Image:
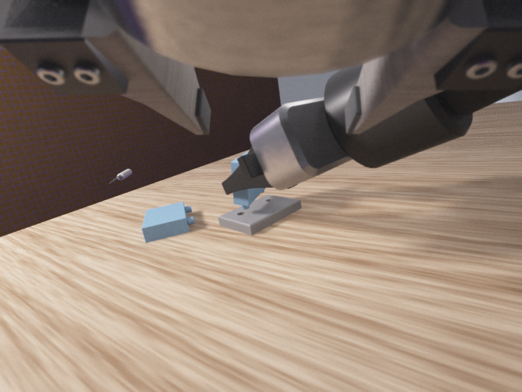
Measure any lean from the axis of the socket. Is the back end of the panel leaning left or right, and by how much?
Right, 6°
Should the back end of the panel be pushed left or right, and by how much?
Left, 6°
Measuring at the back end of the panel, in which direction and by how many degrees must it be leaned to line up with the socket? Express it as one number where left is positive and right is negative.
+6°
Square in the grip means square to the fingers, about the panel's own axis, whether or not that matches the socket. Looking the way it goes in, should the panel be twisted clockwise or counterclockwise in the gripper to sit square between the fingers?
It should be twisted clockwise in the gripper.
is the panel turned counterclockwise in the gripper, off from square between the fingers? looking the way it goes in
yes
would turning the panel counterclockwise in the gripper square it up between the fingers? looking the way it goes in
no
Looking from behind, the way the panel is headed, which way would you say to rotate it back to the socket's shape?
Clockwise.
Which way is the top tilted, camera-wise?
Toward the camera.
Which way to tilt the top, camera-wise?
Away from the camera.
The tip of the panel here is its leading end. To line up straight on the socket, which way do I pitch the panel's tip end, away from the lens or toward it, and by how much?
Toward the lens, 7°
